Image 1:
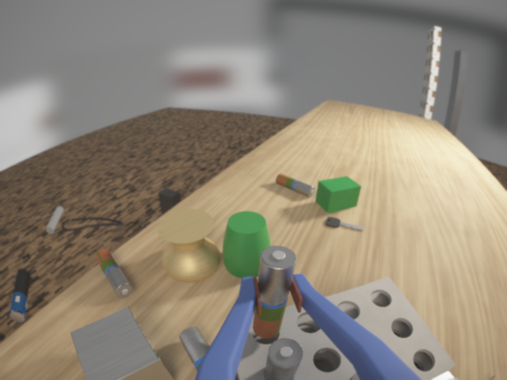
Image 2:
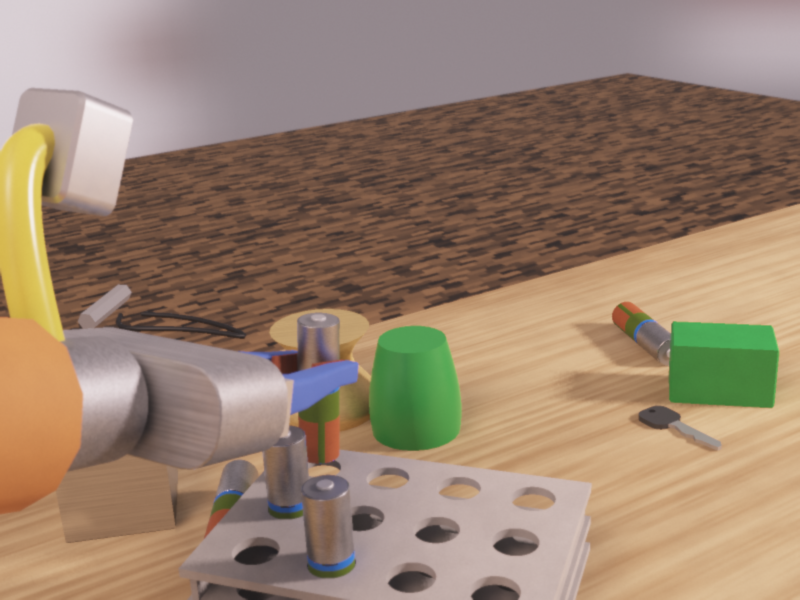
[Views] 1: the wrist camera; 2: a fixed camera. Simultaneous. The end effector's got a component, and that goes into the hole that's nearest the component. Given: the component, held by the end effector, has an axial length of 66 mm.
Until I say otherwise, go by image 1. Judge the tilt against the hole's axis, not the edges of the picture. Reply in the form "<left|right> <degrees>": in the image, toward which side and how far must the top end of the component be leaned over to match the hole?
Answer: left 2
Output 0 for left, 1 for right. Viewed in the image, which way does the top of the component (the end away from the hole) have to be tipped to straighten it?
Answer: 0
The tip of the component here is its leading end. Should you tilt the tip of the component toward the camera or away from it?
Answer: away
